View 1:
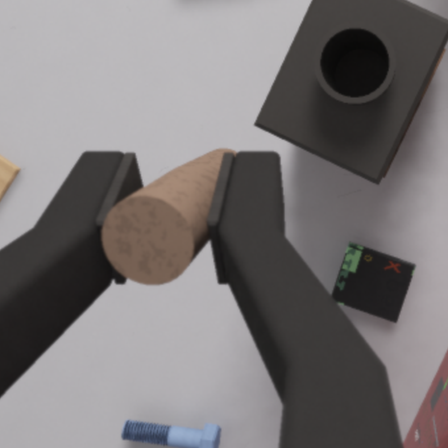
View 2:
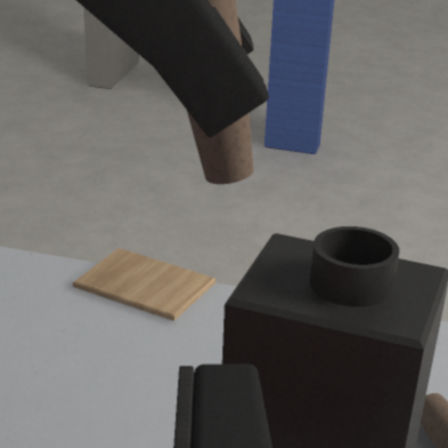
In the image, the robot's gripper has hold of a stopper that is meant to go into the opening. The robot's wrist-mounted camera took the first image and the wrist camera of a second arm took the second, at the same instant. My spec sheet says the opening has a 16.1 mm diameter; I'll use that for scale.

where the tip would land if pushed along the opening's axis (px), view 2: (228, 187)
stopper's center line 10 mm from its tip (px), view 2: (222, 134)
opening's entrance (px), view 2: (356, 246)
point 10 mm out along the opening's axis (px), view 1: (352, 58)
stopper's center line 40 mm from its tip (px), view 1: (155, 234)
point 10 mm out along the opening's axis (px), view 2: (361, 205)
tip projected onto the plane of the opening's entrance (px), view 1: (228, 172)

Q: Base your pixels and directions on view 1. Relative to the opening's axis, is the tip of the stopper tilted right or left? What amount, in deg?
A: right, 4.0 degrees

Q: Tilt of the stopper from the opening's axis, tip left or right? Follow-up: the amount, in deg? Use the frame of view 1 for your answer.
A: right, 4.0 degrees
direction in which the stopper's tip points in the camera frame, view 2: [0.16, 0.83, 0.53]
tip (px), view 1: (225, 173)

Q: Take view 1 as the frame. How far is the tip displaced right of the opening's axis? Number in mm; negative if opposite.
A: -30

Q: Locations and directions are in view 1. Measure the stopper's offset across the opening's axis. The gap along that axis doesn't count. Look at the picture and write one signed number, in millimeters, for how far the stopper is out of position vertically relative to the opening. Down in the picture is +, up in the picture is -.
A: +26 mm

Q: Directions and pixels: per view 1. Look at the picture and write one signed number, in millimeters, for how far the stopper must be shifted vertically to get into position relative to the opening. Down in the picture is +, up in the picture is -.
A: -26 mm
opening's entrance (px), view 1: (354, 62)

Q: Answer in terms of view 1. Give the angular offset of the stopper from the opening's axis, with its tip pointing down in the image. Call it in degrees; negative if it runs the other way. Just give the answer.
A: -11.3

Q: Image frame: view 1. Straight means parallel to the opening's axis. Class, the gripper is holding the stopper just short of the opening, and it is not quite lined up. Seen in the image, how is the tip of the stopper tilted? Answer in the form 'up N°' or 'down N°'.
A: up 11.3°
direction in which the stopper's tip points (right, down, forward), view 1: [0.12, -0.22, 0.97]
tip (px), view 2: (229, 174)
